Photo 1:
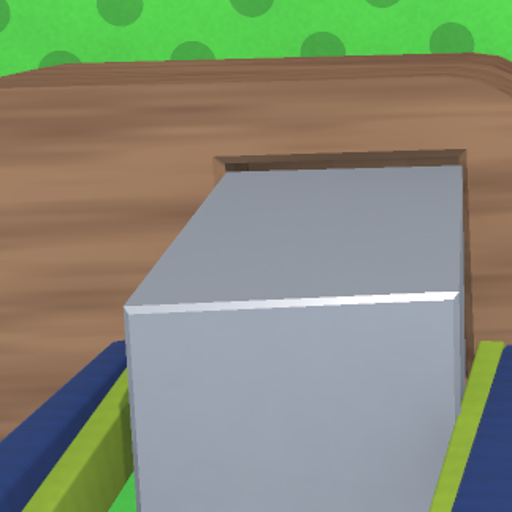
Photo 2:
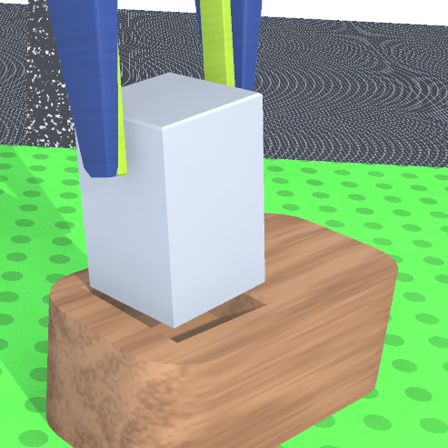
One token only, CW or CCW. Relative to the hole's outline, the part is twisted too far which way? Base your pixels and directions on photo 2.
CW
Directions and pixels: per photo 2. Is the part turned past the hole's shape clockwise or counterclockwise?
clockwise
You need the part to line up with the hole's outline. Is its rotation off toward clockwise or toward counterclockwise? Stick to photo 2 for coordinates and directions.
It's off toward clockwise.
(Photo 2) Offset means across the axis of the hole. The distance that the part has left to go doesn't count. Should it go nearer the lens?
No
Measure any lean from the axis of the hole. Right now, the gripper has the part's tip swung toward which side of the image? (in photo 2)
Right
